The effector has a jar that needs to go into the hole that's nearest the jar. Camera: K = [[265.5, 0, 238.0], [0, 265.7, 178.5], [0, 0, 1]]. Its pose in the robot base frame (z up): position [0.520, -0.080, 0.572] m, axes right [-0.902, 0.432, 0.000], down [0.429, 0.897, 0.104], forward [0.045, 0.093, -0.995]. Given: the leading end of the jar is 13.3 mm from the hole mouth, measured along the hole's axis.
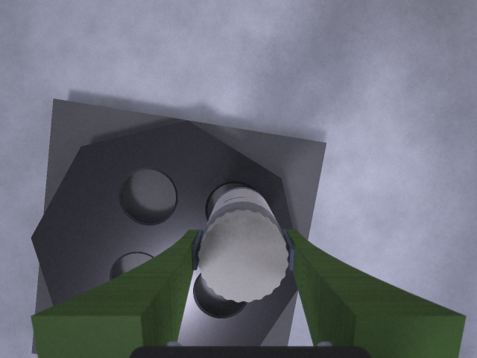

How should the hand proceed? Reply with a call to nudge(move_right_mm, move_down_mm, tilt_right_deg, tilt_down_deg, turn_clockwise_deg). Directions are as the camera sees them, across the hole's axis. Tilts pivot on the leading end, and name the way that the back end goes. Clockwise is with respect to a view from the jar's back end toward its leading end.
nudge(-5.9, -0.4, 0, 0, 0)

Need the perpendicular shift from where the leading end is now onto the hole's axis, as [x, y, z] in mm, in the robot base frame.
[5.2, -2.9, 0.0]

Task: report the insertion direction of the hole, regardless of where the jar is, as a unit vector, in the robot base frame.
[0.00, 0.00, -1.00]

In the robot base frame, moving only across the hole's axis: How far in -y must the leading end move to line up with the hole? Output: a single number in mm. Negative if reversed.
2.9
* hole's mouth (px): (234, 210)
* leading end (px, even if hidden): (241, 214)
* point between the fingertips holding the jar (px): (242, 238)
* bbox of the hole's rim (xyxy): [207, 183, 261, 236]
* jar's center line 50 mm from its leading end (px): (242, 232)
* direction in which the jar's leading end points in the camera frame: [0.00, -0.10, 0.99]
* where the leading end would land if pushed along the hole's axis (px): (241, 210)
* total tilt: 0.0 degrees
